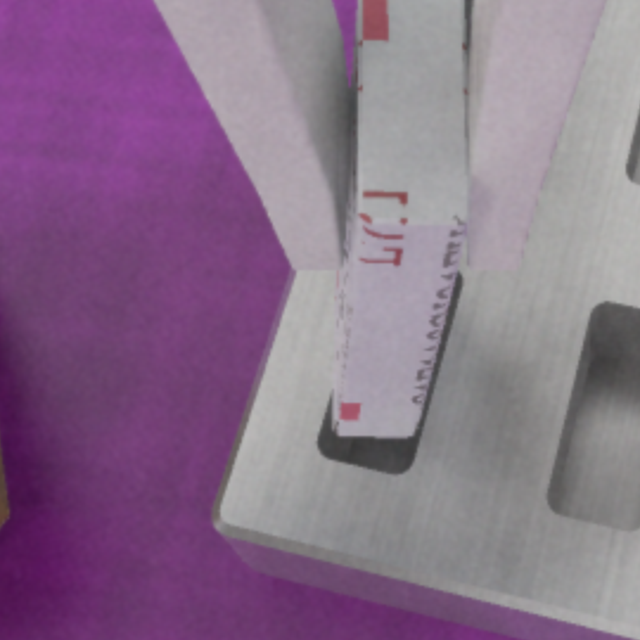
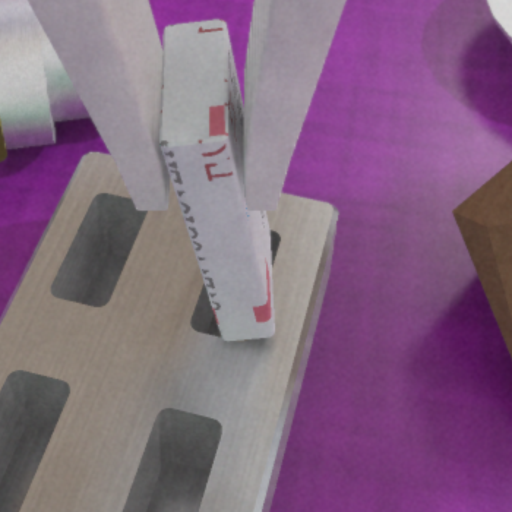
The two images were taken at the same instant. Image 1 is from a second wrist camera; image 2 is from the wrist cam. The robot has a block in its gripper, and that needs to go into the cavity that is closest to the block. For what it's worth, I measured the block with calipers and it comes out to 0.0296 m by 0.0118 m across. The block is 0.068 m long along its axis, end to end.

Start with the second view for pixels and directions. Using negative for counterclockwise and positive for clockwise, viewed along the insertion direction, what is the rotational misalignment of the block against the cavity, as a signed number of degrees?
-16.2°

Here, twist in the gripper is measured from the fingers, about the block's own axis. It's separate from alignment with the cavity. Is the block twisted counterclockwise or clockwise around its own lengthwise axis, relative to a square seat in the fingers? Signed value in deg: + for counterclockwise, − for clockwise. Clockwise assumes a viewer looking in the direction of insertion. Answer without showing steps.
2.1

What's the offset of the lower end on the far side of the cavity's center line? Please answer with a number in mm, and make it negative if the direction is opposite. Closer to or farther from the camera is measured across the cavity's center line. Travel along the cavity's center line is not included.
-2

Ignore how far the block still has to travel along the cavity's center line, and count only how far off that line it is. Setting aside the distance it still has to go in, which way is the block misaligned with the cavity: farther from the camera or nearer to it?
Nearer

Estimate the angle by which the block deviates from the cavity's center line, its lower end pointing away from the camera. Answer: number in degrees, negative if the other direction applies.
3.3

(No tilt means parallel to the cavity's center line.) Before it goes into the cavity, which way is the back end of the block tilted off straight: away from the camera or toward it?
The back end is tilted 3.3° toward the camera.

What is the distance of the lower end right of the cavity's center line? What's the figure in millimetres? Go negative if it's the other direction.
2
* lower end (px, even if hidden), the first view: (375, 338)
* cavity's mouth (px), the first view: (391, 360)
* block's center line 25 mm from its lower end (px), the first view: (386, 265)
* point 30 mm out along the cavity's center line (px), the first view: (368, 285)
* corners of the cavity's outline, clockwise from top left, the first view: (375, 249), (467, 269), (409, 478), (312, 455)
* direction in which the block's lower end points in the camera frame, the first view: [-0.13, 0.48, 0.87]
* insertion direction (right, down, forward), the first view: [0.04, 0.44, 0.90]
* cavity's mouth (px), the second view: (237, 279)
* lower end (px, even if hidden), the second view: (246, 282)
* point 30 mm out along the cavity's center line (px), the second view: (240, 195)
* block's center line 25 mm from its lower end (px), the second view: (230, 218)
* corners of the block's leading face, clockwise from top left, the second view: (222, 232), (268, 228), (273, 336), (224, 340)
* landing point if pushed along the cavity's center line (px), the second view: (246, 288)
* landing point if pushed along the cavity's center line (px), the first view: (376, 343)
